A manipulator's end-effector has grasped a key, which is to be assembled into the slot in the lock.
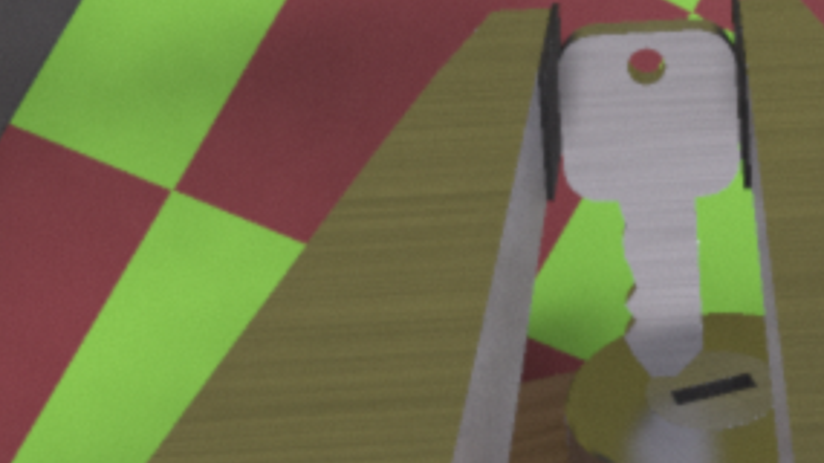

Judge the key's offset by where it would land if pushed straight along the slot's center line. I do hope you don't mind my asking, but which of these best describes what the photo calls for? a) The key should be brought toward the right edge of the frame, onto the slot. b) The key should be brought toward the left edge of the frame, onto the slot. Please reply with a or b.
a
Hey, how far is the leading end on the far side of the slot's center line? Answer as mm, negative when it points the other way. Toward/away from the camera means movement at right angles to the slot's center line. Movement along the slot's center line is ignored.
0.8
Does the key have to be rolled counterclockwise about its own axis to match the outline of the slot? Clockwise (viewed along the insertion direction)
Yes
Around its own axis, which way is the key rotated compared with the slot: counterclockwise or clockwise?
Clockwise
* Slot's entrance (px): (713, 389)
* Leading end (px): (664, 370)
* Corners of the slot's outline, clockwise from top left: (669, 391), (748, 372), (757, 386), (677, 406)
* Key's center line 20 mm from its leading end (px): (654, 197)
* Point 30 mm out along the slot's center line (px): (700, 127)
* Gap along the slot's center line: 2.2 mm
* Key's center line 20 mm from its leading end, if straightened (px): (654, 197)
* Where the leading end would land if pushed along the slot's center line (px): (665, 388)
